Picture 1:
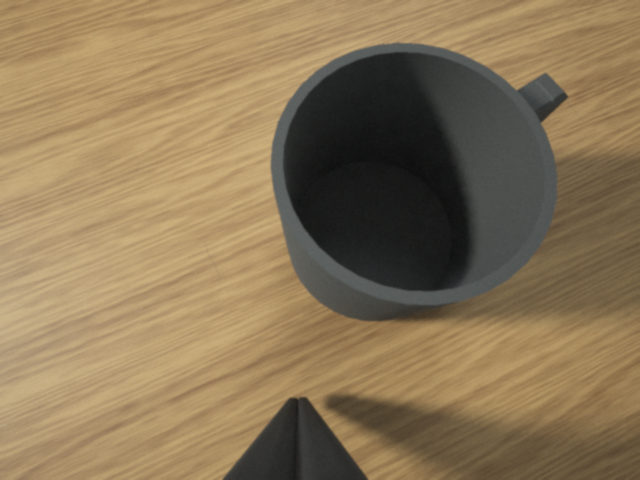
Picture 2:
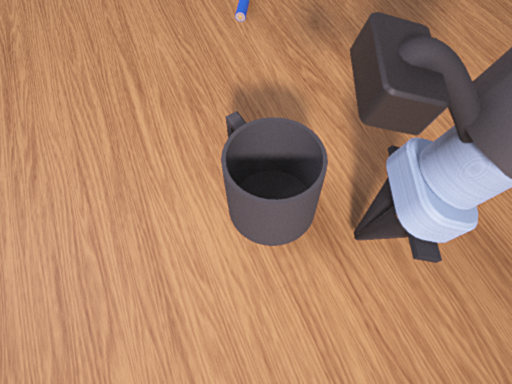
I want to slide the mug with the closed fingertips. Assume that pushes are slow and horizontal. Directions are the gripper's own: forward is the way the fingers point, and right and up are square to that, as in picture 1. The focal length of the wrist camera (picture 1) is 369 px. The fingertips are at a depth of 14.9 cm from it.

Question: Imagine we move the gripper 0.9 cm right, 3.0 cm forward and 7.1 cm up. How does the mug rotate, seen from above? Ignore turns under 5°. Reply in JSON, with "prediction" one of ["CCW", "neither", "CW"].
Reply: {"prediction": "CW"}

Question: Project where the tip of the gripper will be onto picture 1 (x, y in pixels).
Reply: (315, 221)

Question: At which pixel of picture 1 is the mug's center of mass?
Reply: (395, 206)
